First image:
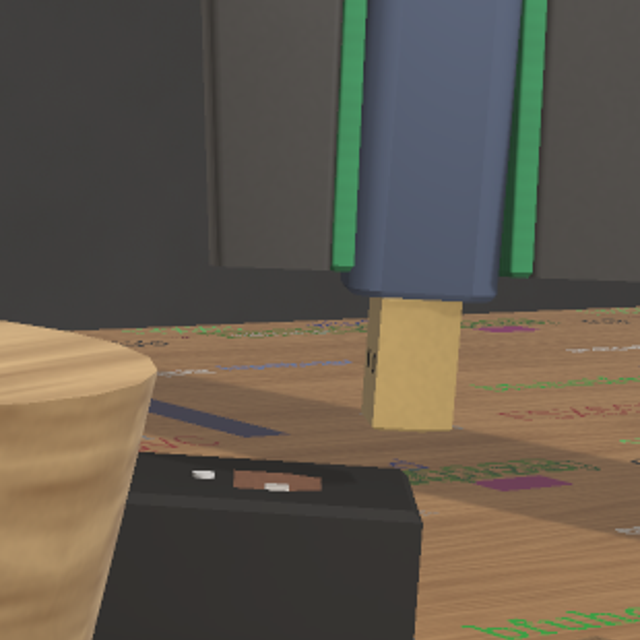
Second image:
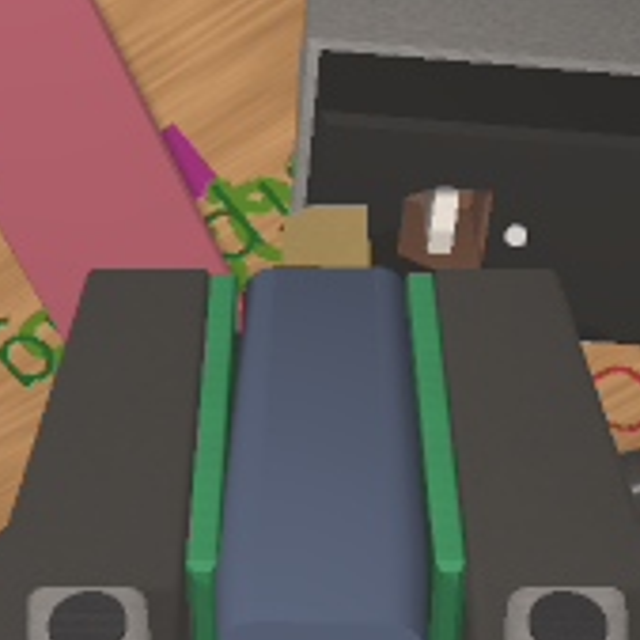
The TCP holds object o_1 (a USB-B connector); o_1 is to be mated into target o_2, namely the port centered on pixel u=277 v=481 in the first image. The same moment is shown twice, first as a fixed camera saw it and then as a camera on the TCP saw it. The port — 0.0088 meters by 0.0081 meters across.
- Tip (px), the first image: (406, 424)
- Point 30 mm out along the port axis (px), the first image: (299, 155)
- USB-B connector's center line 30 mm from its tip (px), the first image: (433, 92)
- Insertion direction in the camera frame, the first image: [-0.05, 0.98, 0.17]
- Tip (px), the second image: (325, 241)
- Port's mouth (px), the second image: (443, 228)
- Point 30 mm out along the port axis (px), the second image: (469, 429)
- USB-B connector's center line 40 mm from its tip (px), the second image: (322, 553)
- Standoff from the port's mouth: 6.3 mm
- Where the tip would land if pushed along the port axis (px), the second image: (325, 206)
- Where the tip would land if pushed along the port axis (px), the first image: (401, 492)
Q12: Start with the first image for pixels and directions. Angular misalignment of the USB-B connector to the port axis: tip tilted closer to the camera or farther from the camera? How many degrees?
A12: 0°
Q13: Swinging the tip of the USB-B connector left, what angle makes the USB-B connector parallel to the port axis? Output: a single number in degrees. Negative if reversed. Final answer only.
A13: 0
